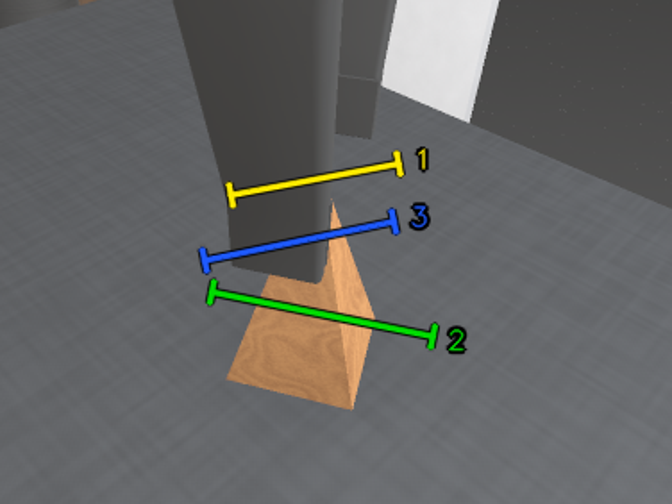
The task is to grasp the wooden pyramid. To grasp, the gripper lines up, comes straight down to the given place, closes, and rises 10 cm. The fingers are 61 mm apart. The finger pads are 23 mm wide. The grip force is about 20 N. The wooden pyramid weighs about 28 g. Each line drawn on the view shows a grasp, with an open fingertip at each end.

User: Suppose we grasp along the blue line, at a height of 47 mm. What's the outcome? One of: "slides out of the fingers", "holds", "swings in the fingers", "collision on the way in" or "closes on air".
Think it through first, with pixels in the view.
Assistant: Open fingertips: (204, 260) and (393, 221)
Way in: clear.
The fingers overlap it by 24 mm from their tips.
Width at the pads: 21 mm
Once gripped, the pads press on it about 20° from head-on.
Weight: about 28 g
Center of mass: (306, 308), 0 mm horizontally from the middle of where it's gripped
The pads can hold that.
Answer: holds
